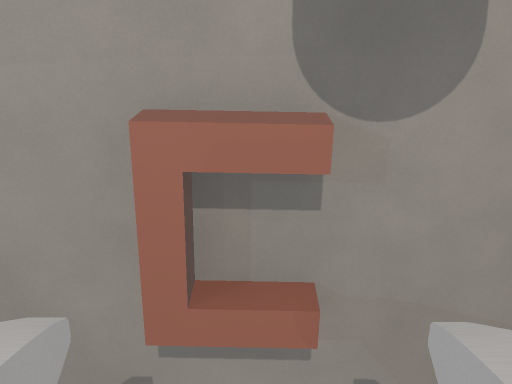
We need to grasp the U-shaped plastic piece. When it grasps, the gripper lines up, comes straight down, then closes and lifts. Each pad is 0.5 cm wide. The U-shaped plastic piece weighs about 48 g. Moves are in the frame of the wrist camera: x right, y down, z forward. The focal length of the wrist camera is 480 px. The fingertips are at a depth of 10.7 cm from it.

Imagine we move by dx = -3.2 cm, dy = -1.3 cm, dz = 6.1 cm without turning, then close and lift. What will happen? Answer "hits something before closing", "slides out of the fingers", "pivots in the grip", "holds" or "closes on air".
holds

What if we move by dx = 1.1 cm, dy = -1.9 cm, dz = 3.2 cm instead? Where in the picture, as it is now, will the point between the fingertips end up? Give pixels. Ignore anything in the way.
[290, 232]

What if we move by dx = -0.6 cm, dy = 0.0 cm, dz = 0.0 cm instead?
[220, 330]
